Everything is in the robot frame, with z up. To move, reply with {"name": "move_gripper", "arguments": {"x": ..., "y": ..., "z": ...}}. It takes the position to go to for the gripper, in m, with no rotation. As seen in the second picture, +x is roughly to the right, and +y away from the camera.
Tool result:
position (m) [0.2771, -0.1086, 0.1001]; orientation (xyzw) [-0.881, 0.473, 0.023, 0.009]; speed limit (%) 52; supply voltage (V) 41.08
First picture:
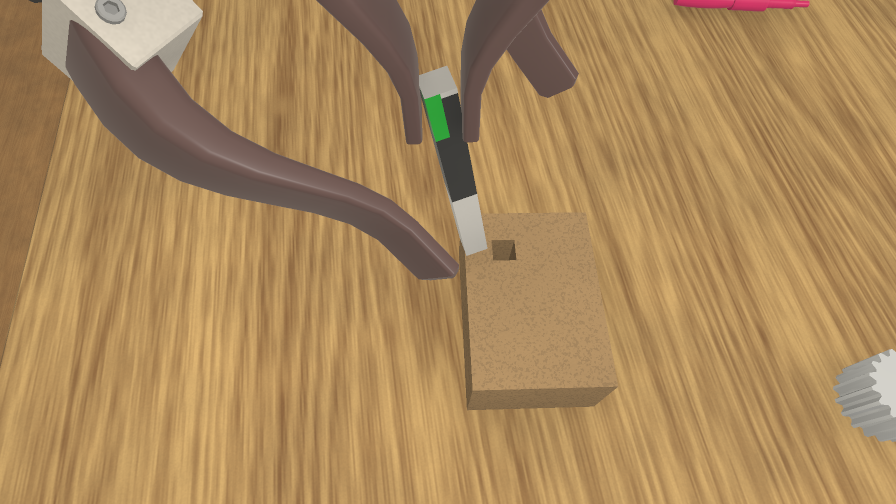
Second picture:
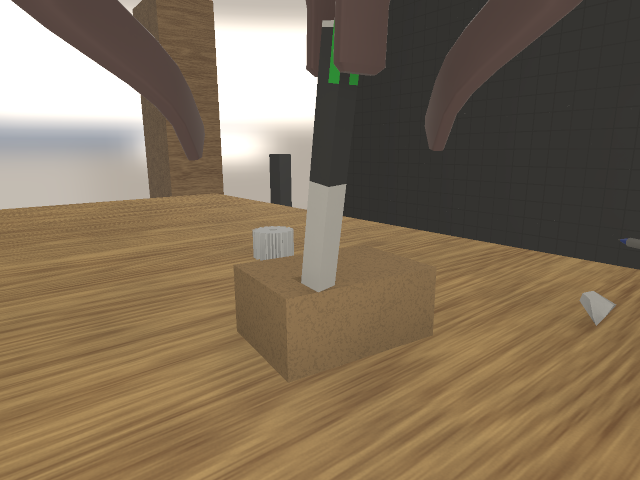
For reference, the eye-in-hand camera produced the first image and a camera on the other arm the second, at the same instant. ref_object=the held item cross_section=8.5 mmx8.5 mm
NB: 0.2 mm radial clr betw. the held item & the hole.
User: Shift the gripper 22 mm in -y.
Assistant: {"name": "move_gripper", "arguments": {"x": 0.2771, "y": -0.1306, "z": 0.1001}}
